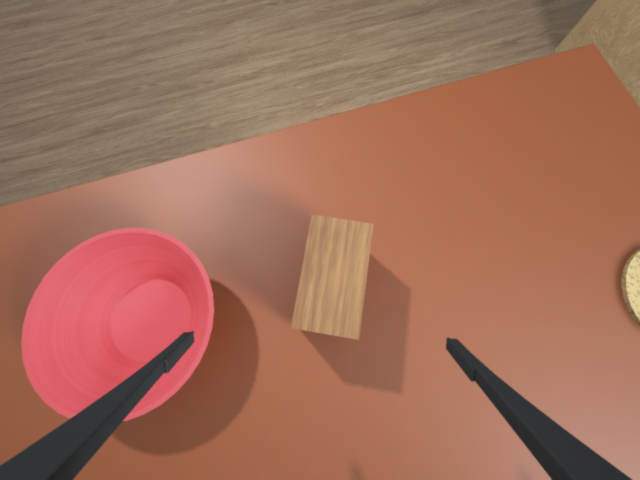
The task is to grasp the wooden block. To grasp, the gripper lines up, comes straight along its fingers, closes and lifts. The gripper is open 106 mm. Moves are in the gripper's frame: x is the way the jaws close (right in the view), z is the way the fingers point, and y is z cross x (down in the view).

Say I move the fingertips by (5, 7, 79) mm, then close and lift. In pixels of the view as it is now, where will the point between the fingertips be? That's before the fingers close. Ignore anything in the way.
(328, 293)

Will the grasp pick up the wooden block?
Yes

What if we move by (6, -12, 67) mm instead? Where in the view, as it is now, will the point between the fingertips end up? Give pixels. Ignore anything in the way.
(331, 271)

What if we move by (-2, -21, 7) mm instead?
(315, 286)

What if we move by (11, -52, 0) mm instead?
(351, 217)

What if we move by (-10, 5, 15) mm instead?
(299, 332)
